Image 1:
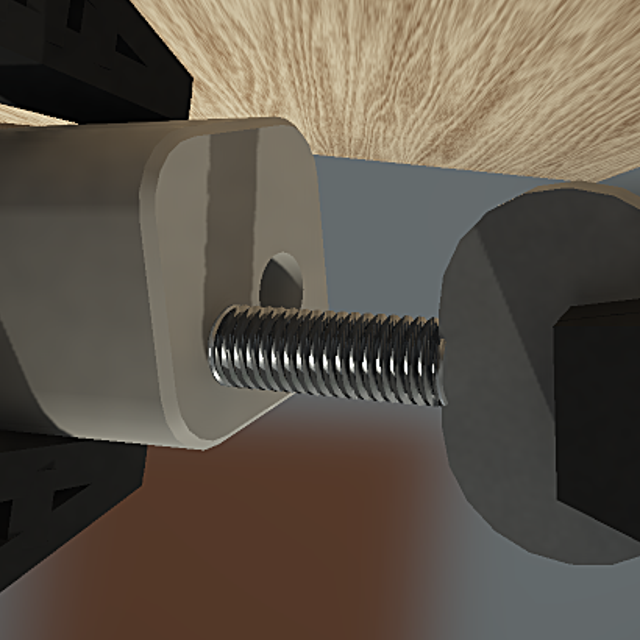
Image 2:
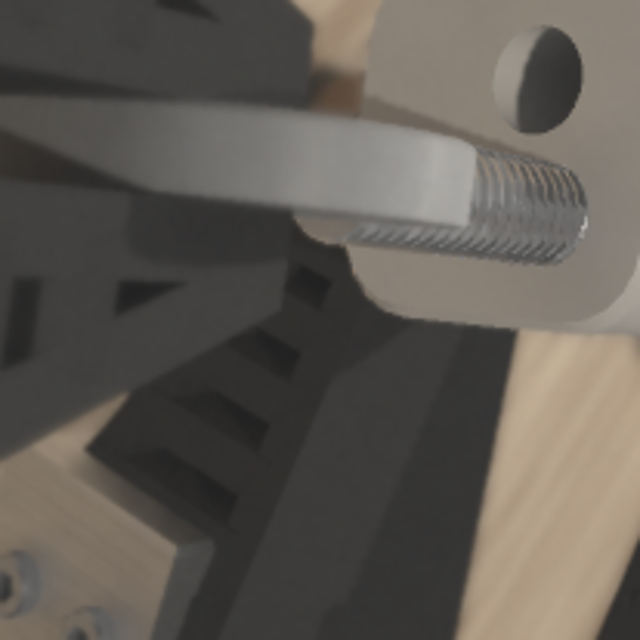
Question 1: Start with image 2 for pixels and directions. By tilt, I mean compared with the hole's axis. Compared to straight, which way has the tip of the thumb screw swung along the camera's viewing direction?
Away from the camera
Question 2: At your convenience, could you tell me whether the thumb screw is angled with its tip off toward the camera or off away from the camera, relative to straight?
Away
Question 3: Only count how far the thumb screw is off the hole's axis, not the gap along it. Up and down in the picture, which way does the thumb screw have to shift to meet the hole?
Up
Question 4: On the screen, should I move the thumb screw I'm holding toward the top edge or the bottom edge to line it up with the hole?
top
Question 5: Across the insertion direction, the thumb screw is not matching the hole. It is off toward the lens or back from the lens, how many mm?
Toward the lens, 3 mm.
